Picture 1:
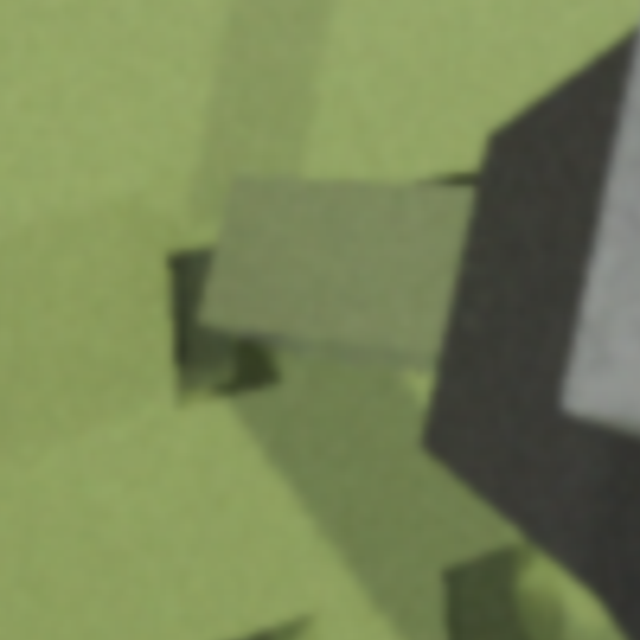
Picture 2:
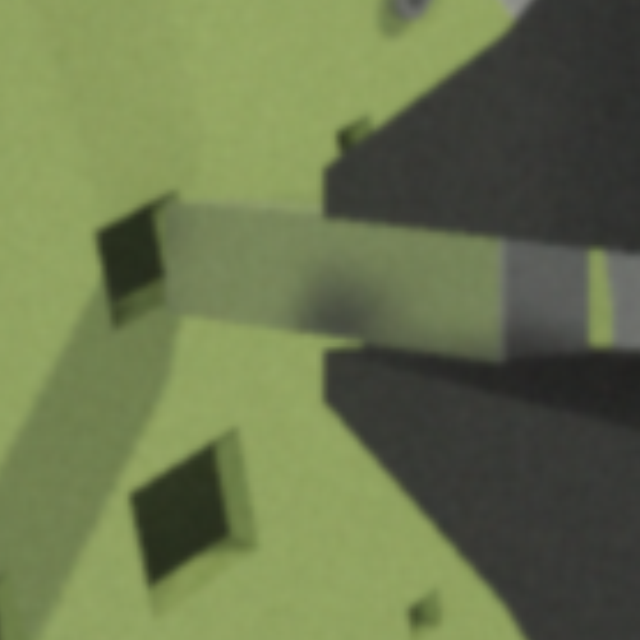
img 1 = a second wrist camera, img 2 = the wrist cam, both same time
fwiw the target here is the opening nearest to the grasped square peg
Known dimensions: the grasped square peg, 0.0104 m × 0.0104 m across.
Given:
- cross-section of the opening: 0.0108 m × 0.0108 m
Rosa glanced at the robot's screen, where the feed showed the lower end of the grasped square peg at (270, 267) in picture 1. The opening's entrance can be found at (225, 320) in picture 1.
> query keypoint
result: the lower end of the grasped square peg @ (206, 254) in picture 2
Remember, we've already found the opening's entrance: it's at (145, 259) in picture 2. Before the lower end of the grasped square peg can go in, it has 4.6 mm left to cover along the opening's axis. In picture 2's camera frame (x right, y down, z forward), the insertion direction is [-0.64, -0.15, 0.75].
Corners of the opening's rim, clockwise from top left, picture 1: (166, 253), (270, 234), (281, 384), (177, 409)
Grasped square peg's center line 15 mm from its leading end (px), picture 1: (414, 280)
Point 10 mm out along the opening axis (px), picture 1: (334, 325)
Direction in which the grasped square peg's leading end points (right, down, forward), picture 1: [-0.59, 0.01, 0.80]
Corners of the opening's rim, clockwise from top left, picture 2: (93, 231), (177, 187), (195, 286), (113, 332)
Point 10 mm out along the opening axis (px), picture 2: (215, 284)
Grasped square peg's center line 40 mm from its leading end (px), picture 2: (520, 287)
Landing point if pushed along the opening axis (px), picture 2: (175, 244)
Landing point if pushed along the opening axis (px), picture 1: (221, 265)
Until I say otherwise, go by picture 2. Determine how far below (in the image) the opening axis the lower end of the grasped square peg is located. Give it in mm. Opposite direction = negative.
-2.3
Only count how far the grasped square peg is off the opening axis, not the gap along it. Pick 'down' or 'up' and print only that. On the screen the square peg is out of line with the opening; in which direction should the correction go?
down
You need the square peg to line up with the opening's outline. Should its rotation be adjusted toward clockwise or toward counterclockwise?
It should be adjusted toward counterclockwise.
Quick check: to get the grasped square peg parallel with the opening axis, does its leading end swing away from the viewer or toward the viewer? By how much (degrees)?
Toward, 7°
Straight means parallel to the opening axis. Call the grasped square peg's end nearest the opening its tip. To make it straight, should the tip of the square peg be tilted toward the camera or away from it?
The tip should be tilted 7° toward the camera.
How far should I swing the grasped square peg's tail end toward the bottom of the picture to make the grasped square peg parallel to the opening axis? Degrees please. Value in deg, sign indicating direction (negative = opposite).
8
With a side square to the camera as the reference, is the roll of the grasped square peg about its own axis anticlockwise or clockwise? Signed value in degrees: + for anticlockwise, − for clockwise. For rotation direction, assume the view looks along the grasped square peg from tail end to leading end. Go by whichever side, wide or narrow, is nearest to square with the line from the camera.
7
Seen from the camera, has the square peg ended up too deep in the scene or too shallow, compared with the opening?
Too deep
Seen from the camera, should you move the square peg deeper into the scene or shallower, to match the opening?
Shallower
